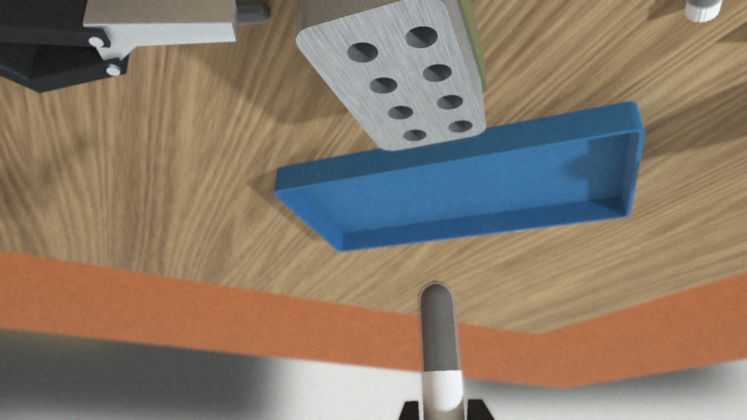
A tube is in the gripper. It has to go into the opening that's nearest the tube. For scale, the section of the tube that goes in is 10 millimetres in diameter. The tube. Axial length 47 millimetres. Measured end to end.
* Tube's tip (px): (435, 281)
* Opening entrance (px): (421, 37)
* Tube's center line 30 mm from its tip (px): (443, 401)
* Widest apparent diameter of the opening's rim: 33 px
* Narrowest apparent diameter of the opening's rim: 22 px
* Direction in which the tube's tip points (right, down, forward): [-0.03, -0.94, 0.34]
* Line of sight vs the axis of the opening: 51°
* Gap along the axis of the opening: 81.1 mm
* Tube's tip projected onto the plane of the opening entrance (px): (419, 34)
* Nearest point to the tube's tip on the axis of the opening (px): (436, 282)
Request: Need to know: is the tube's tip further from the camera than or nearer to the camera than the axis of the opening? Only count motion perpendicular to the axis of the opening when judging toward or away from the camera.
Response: Nearer
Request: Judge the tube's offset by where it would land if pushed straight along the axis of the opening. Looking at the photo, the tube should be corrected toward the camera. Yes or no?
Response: No
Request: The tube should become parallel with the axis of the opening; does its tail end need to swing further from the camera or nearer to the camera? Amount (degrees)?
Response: 0°
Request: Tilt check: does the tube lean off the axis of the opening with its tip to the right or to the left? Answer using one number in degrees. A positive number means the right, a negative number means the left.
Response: 0
